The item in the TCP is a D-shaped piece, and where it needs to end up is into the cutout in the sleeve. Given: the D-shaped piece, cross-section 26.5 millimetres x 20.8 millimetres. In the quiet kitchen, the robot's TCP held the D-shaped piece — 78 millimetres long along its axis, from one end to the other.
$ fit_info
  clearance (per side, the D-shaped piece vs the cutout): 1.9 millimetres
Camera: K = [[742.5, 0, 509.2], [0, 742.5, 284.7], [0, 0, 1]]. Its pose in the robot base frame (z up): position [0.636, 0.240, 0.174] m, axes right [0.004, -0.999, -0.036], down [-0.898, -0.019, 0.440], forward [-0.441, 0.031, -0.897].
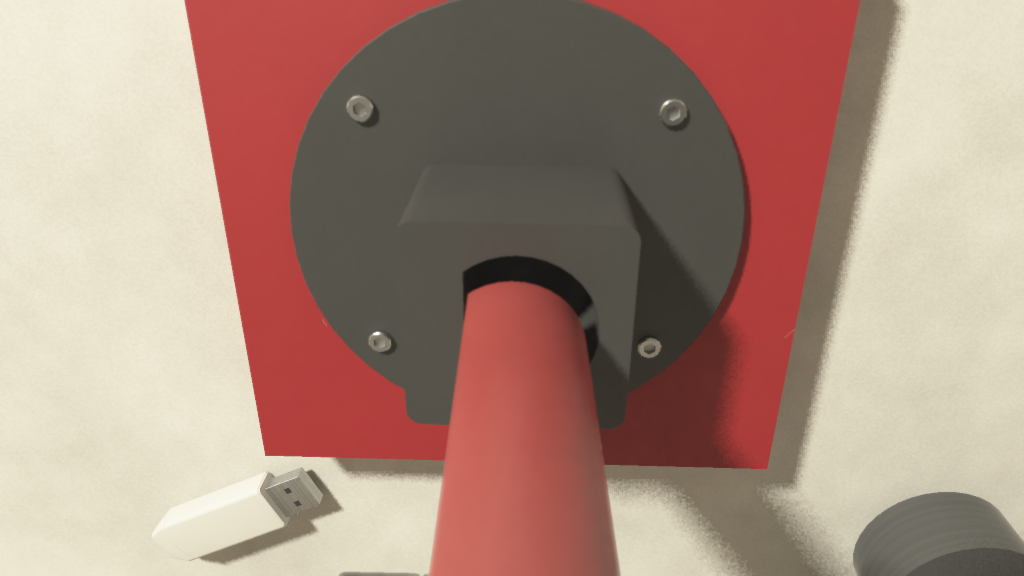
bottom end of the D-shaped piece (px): (512,347)
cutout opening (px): (515,332)
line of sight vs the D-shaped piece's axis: 32°
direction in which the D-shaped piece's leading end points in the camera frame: [0.01, -0.45, 0.89]
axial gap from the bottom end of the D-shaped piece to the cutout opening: 1.4 mm
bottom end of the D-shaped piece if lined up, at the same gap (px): (515,335)
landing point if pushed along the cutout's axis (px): (512,343)
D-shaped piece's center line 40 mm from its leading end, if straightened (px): (502,503)
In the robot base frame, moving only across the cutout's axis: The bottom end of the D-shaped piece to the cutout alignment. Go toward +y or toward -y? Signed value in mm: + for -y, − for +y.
0.6
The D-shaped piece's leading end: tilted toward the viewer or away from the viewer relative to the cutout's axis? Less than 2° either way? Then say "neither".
neither
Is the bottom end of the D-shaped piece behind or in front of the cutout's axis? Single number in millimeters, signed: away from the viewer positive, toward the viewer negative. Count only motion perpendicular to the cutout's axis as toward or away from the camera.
2.4
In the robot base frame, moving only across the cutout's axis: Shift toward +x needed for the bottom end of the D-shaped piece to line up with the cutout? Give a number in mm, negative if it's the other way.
2.4
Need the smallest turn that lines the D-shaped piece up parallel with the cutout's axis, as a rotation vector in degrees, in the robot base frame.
[-1, 1, 0]
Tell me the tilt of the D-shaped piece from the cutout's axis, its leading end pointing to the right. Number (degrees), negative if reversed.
-1
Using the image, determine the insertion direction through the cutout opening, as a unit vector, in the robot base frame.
[0.00, 0.00, -1.00]
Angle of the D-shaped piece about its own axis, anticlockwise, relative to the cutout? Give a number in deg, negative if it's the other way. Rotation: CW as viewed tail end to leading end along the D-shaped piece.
1
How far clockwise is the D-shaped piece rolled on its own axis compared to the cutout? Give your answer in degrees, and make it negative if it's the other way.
-1
